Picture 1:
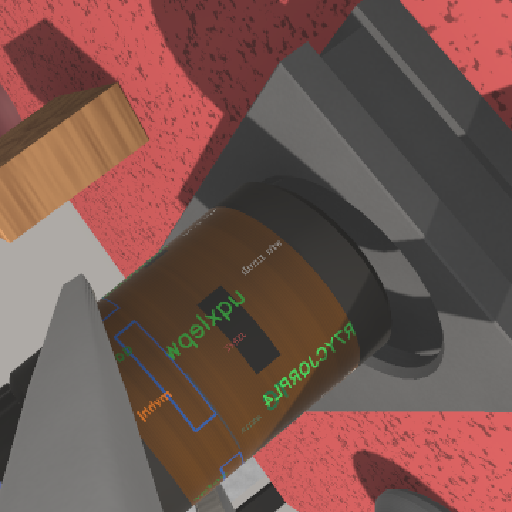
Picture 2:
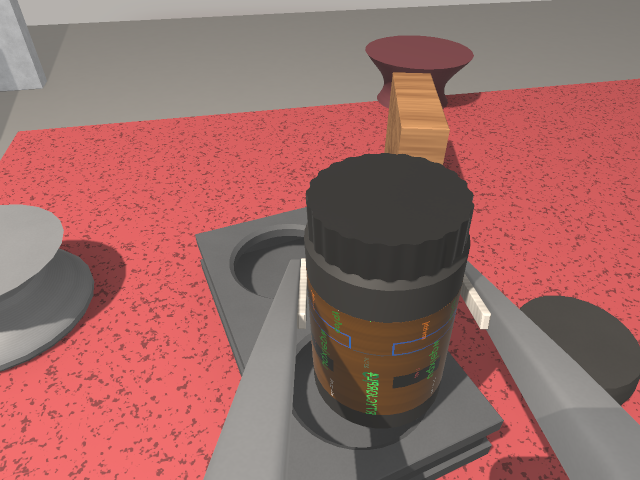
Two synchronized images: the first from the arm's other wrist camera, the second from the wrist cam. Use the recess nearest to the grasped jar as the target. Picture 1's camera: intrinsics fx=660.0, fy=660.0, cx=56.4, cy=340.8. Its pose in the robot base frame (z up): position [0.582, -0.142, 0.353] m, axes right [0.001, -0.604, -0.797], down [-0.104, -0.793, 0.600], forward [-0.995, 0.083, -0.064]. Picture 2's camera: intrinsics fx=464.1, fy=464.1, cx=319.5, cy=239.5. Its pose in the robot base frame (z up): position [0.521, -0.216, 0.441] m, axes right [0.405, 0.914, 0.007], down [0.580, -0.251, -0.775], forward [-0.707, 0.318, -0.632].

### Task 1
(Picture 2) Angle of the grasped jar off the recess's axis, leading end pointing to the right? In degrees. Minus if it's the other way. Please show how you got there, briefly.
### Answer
Leading end at [376, 372]
50 mm back along its center line: [382, 280]
If it were straight, that would be at [389, 281]
The difference has a component of 6.7 px to the left
At about 3.11 px/mm, that's 6.7 / 3.11 = 2.2 mm
Its rear end leans asin(2.2 / 50) = 3° that way, so its leading end points to the right
So: 3
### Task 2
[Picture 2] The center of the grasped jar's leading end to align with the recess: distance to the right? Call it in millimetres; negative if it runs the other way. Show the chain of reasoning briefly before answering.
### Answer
Leading end at [376, 372], recess at [356, 377]
Gap along the axis ≈ 3.4 mm
Pushed straight in, it lands at [375, 377]
Its miss has a component of 19.1 px to the right
Scale that way ≈ 2.54 px/mm
Offset = 19.1 / 2.54 = 7.5 mm
So: -7.5
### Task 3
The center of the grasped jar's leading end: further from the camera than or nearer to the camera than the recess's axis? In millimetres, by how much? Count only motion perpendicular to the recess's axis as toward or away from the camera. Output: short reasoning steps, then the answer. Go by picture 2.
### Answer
Picture 2: leading end at [376, 372], recess at [356, 377]
Picture 1: leading end at [310, 262], recess at [335, 280]
Let g be the gap along the axis, d the offset away from picture 2's camera, and s the offset to the right in picture 2
s ≈ 7.5 mm
In picture 2 it looks 2.9 mm out along the axis: 0.57 g + 0.82 d - 0.03 s = 2.9
In picture 1 it looks 1.5 mm out along the axis: 0.91 g + 0.32 d - 0.27 s = 1.5
Solving: g = 3.4 mm, d = 1.5 mm
So: Further, 1.5 mm
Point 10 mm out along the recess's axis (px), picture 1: [303, 305]
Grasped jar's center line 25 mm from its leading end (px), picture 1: [228, 330]
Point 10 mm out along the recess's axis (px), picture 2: [357, 362]
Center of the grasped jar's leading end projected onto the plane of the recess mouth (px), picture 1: [321, 254]
